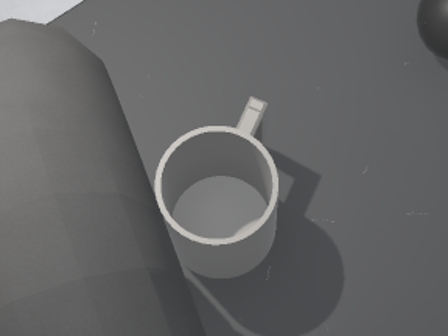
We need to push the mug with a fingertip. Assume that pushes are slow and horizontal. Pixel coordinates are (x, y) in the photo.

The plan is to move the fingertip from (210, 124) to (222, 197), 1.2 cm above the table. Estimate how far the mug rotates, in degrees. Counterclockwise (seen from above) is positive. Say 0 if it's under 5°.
0
